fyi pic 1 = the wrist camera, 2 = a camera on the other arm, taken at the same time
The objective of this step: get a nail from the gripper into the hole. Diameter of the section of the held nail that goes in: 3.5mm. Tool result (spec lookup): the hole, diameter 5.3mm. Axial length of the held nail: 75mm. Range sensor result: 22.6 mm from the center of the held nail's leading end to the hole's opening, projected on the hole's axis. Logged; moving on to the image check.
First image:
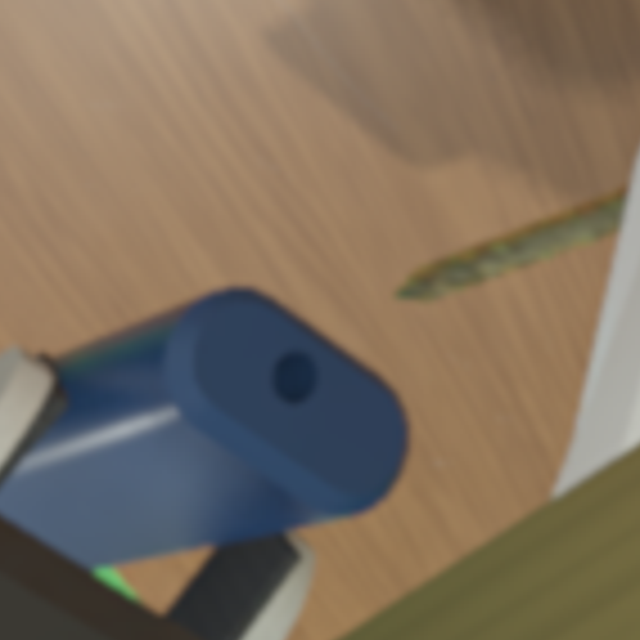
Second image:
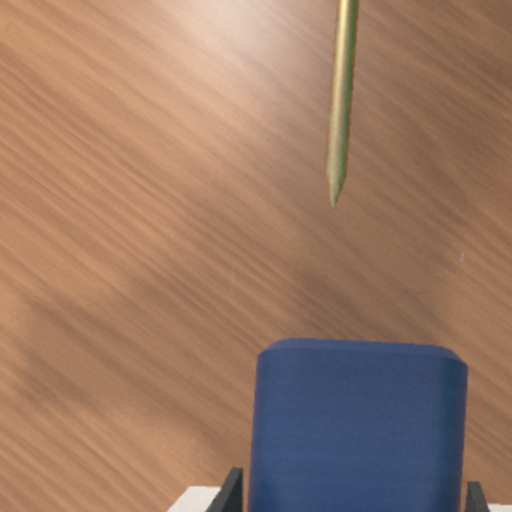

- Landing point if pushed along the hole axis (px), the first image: (277, 336)
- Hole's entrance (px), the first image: (295, 377)
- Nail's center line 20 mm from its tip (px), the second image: (342, 81)
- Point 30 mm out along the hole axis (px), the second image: (362, 153)
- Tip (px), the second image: (332, 208)
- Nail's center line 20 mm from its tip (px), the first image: (520, 247)
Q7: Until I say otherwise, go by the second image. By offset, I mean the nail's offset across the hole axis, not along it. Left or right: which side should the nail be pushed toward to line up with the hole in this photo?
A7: right
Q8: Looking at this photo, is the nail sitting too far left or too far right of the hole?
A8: It's sitting too far left.
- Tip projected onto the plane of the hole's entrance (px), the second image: (323, 354)
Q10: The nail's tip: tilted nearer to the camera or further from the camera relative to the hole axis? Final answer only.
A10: Nearer
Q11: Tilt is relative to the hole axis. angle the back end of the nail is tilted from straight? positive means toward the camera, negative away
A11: -2°
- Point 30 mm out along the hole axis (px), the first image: (457, 325)
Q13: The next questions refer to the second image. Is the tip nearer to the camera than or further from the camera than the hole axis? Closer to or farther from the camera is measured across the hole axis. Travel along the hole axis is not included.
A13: Further
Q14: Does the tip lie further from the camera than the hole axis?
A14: Yes
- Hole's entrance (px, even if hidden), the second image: (349, 352)
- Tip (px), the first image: (394, 295)
